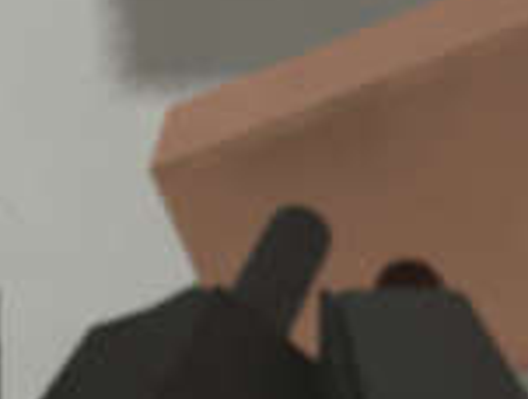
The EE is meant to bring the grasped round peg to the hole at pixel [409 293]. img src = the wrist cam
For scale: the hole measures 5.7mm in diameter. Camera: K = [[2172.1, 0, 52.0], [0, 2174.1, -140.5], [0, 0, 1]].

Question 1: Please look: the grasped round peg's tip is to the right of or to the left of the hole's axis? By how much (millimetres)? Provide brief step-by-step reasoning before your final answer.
Tip at [299, 234], hole at [409, 293]
Gap along the axis ≈ 8.9 mm
Pushed straight in, it lands at [303, 197]
Its miss has a component of 109.0 px to the left
Scale that way ≈ 12.26 px/mm
Offset = 109.0 / 12.26 = 8.9 mm
Final answer: 8.9 mm left
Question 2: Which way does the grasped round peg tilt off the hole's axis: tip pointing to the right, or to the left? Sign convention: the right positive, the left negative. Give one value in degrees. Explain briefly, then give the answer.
Tip at [299, 234]
20 mm back along its center line: [249, 332]
If it were straight, that would be at [288, 333]
The difference has a component of 39.8 px to the left
At about 14.44 px/mm, that's 39.8 / 14.44 = 2.8 mm
Its tail end leans asin(2.8 / 20) = 8° that way, so its tip points to the right
Final answer: 8
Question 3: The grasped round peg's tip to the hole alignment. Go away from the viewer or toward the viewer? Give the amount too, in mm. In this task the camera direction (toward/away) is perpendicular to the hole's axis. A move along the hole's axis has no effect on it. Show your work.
Tip at [299, 234], hole at [409, 293]
Gap along the axis ≈ 8.9 mm
Pushed straight in, it lands at [303, 197]
Its miss has a component of 90.1 px toward the viewer
Scale that way ≈ 11.56 px/mm
Offset = 90.1 / 11.56 = 7.8 mm
Final answer: 7.8 mm away
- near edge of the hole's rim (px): [410, 261]
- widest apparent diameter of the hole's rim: 69 px
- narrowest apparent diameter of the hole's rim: 64 px
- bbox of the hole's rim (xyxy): [374, 261, 444, 326]
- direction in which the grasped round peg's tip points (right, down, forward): [0.28, -0.18, 0.94]
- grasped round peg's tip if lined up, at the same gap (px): [410, 336]
